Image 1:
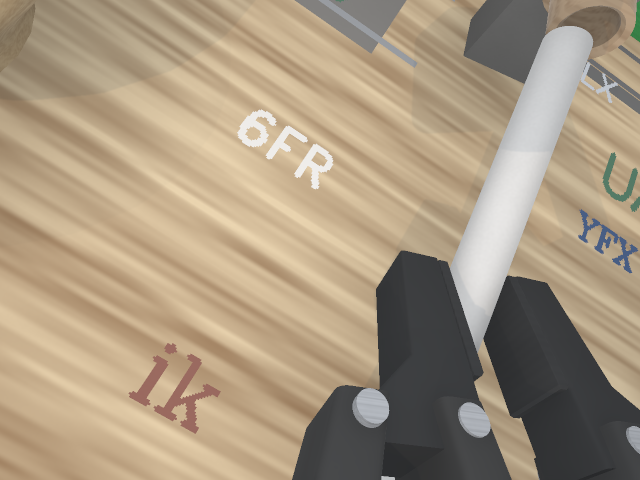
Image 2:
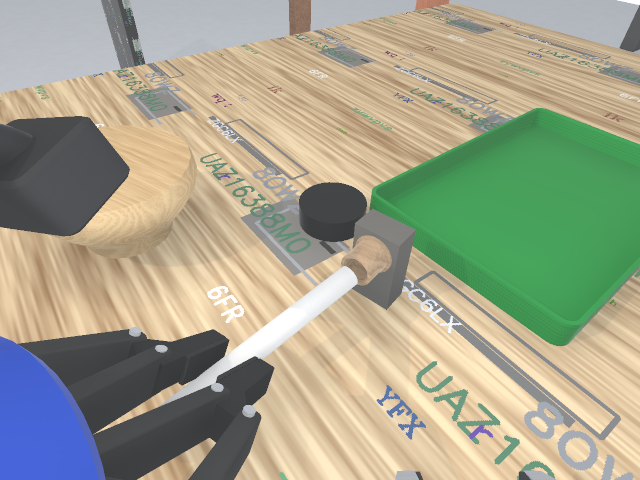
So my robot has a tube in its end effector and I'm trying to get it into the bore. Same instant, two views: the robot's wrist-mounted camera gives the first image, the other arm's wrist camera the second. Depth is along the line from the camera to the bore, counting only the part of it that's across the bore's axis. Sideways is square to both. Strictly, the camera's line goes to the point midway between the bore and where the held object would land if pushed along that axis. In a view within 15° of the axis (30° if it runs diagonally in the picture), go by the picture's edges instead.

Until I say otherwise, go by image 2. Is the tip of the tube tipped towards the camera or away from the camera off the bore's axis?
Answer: Towards
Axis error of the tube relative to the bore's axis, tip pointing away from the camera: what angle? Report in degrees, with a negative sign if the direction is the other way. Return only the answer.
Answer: -10
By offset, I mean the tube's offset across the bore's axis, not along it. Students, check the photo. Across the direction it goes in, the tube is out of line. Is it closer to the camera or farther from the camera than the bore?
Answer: Farther
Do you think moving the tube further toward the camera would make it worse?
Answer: No
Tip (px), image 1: [566, 44]
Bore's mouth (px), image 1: [587, 32]
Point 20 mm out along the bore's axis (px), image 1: [581, 98]
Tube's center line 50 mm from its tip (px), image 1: [500, 214]
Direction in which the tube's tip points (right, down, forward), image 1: [0.43, -0.88, 0.18]
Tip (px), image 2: [349, 275]
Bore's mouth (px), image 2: [355, 270]
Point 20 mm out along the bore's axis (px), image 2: [331, 293]
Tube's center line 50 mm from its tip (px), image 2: [273, 334]
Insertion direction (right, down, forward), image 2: [0.64, -0.51, 0.58]
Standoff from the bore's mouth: 0.16 cm
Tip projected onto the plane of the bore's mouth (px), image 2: [351, 273]
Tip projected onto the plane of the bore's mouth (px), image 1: [566, 40]
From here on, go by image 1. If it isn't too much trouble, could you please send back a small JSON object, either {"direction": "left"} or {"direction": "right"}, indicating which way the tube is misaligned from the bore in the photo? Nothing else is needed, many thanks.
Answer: {"direction": "left"}
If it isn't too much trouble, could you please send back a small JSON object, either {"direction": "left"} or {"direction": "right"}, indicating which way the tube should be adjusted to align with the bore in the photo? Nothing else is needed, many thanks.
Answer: {"direction": "right"}
